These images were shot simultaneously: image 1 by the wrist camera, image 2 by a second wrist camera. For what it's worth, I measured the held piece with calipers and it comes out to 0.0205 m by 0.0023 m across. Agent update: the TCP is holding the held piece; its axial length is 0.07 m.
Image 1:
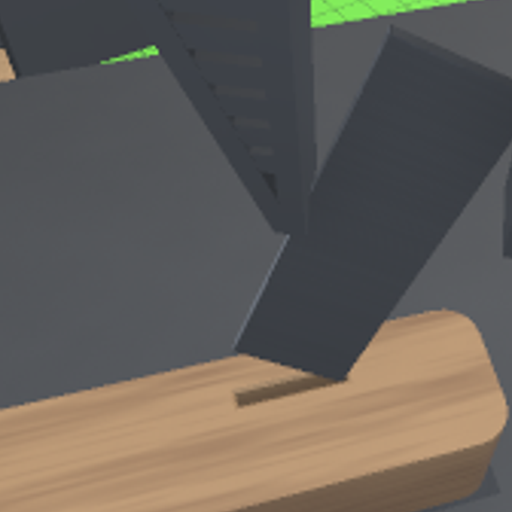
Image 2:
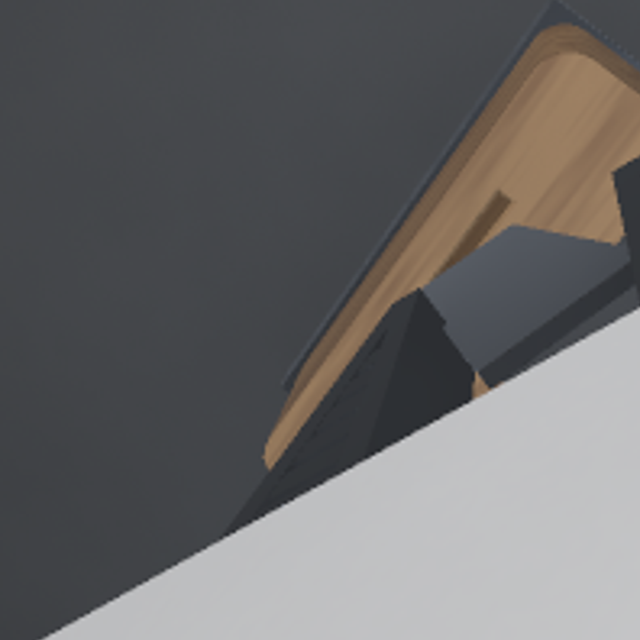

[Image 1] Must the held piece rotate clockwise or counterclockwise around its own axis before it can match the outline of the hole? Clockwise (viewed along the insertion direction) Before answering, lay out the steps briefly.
Across its tip, its midline runs from (233, 346) to (341, 378)
Matched to the hole, that would run from (233, 365) to (340, 360)
So it's rolled about 22° clockwise
=> counterclockwise

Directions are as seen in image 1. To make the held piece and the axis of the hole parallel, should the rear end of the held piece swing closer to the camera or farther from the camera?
closer

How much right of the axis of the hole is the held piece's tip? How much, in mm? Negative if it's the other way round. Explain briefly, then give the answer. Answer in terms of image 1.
Tip at (288, 362), hole at (291, 385)
Gap along the axis ≈ 9.3 mm
Pushed straight in, it lands at (291, 385)
Its miss has a component of 0.0 px right
Scale that way ≈ 5.32 px/mm
Offset = 0.0 / 5.32 = 0.0 mm
=> 0.0

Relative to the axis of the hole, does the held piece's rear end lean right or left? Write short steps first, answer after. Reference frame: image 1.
Tip at (288, 362)
50 mm back along its center line: (400, 175)
If it were straight, that would be at (266, 184)
The difference has a component of 136.4 px right
At about 7.43 px/mm, that's 136.4 / 7.43 = 18.4 mm
Its rear end leans asin(18.4 / 50) = 22° that way, so its tip points left
=> right
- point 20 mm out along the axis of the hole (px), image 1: (285, 333)
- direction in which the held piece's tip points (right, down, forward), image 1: [-0.44, 0.50, 0.74]
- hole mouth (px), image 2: (470, 243)
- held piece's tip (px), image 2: (467, 263)
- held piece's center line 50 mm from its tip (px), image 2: (527, 296)
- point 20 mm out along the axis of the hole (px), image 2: (462, 289)
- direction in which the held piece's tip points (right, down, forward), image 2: [-0.21, -0.12, 0.97]
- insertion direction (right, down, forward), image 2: [0.01, -0.42, 0.91]
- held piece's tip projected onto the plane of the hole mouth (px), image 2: (470, 243)
